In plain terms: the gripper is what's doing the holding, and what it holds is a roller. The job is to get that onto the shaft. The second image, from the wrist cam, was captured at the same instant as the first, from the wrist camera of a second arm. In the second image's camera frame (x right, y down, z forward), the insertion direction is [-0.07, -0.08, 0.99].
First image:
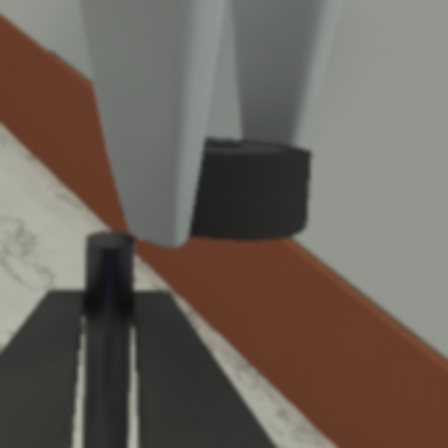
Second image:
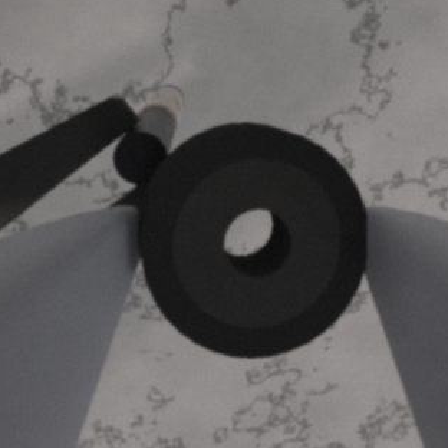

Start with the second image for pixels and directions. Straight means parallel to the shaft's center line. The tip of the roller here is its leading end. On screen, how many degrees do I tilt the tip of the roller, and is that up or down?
2.4°, up
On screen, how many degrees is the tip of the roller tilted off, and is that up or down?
2.4°, down
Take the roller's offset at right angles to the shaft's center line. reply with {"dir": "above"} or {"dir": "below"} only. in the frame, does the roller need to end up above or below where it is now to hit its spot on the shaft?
{"dir": "above"}
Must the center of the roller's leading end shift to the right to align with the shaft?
no
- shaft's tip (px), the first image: (110, 238)
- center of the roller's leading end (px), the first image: (212, 220)
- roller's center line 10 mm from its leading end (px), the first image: (215, 171)
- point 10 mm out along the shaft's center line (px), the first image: (111, 188)
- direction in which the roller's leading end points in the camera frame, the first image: [-0.05, 1.00, 0.04]
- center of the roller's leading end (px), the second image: (242, 225)
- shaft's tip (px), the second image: (140, 158)
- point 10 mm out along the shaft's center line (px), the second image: (136, 167)
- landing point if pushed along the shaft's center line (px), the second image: (241, 222)
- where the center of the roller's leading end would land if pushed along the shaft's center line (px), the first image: (211, 229)
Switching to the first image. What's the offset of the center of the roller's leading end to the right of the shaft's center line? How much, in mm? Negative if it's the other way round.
20.1
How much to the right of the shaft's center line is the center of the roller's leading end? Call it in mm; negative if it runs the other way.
20.1
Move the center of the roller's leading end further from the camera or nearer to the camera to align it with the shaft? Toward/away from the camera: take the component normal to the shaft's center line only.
nearer
